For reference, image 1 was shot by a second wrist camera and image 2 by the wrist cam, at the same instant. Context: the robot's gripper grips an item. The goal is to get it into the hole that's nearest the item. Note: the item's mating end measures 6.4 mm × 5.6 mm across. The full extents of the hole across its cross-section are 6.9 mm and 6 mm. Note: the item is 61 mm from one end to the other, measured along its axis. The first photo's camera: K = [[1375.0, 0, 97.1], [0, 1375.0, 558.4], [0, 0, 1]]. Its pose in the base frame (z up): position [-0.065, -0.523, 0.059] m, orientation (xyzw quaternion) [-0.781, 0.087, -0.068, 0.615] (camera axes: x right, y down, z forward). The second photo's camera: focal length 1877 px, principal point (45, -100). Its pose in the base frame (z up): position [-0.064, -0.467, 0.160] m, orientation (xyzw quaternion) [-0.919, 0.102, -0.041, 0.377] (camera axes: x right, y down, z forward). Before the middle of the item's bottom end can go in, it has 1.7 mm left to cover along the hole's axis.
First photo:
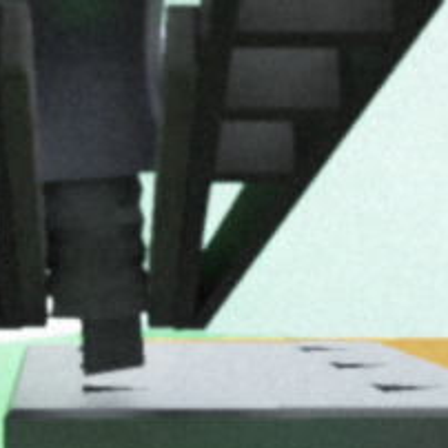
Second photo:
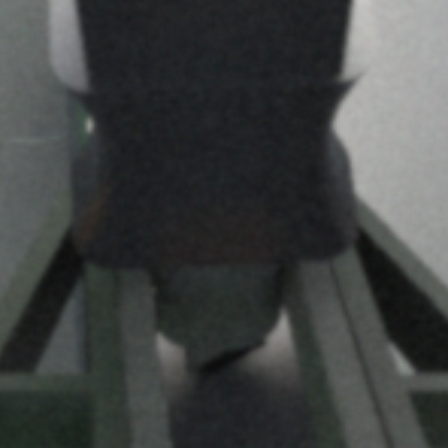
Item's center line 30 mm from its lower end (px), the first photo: (78, 14)
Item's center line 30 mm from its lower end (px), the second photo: (211, 74)
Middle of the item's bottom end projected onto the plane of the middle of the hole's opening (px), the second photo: (212, 341)
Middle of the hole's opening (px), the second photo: (213, 343)
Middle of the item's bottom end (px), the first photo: (104, 369)
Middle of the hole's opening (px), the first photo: (104, 388)
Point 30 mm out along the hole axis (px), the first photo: (104, 36)
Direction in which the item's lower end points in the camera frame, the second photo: [0.07, 0.66, 0.75]
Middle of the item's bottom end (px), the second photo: (214, 328)
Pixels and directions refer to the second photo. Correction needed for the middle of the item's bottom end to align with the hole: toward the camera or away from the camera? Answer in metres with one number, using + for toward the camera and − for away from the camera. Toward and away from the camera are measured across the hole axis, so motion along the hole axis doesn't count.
0.000
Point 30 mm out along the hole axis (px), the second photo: (245, 68)
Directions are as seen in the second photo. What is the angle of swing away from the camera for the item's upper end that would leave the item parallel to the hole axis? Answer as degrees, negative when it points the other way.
4
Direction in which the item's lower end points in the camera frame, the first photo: [0.07, 0.95, 0.29]
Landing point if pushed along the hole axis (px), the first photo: (104, 388)
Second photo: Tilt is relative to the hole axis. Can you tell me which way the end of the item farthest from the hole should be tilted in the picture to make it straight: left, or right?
Right
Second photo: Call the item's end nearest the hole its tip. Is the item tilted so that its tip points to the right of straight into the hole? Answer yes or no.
yes
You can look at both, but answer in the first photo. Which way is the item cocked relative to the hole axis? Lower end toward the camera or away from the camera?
Away
